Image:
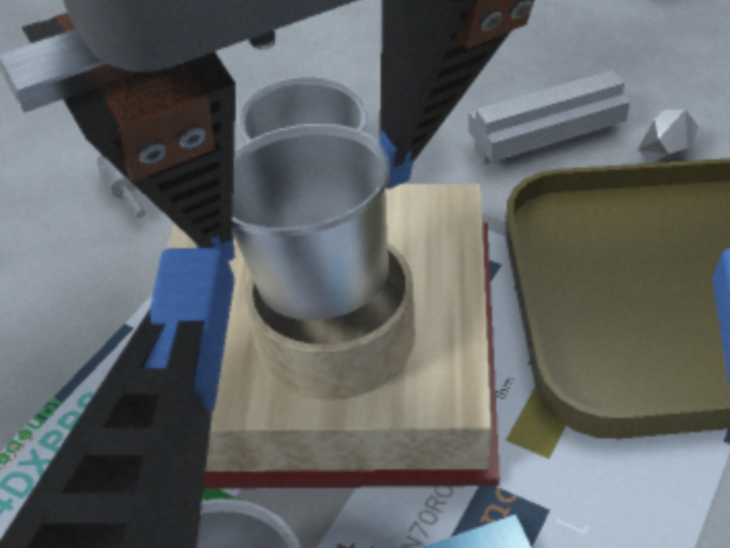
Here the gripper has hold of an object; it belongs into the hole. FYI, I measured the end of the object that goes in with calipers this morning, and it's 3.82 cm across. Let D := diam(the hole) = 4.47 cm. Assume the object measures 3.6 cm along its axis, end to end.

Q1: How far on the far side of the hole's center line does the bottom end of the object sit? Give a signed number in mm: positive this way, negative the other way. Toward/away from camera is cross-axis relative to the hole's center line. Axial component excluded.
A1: 2.2

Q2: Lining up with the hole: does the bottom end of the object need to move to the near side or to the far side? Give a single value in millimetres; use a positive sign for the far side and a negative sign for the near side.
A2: -2.2

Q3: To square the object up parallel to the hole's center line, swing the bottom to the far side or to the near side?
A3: Far side

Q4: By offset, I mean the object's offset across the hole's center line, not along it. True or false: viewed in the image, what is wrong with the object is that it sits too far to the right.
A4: False

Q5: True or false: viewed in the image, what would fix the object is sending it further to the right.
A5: True
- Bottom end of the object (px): (323, 274)
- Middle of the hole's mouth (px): (329, 285)
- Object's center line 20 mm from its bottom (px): (311, 220)
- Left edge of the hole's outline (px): (252, 295)
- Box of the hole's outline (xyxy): [252, 232, 405, 344]
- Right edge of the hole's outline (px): (404, 275)
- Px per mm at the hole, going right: 3.4
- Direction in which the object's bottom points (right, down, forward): [0.07, 0.73, 0.68]
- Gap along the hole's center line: 2.6 mm
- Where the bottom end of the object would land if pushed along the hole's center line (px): (324, 280)
